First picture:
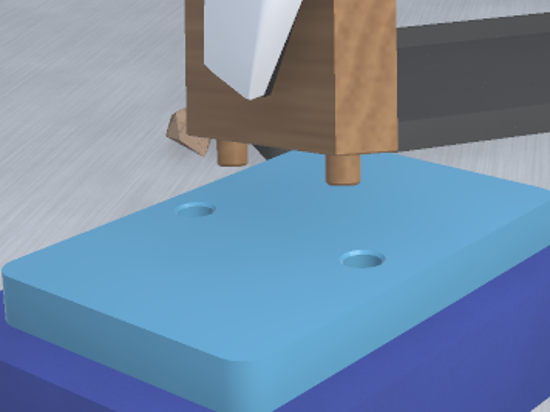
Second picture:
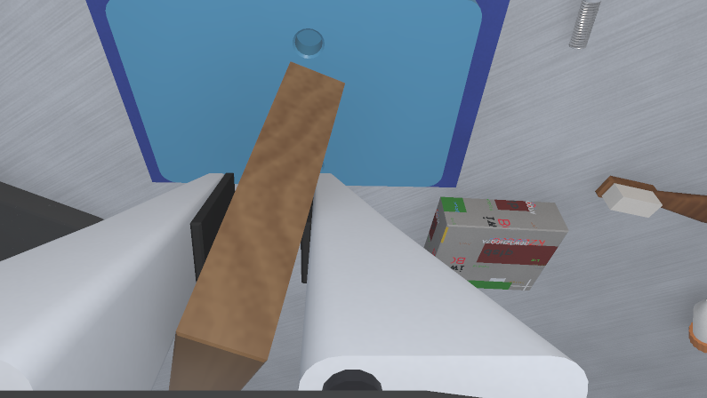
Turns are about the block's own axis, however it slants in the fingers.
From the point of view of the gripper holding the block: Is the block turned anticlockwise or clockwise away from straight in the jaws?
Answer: clockwise

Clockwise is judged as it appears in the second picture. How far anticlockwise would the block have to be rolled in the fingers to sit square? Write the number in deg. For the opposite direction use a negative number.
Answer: 18
